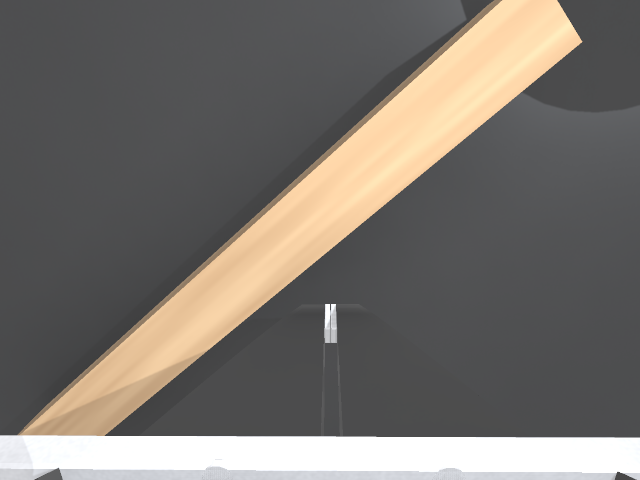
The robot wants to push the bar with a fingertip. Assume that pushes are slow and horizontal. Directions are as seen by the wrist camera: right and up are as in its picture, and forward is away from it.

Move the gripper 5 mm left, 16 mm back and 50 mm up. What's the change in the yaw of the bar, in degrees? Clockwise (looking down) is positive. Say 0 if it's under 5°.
-15

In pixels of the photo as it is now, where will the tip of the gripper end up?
[316, 148]
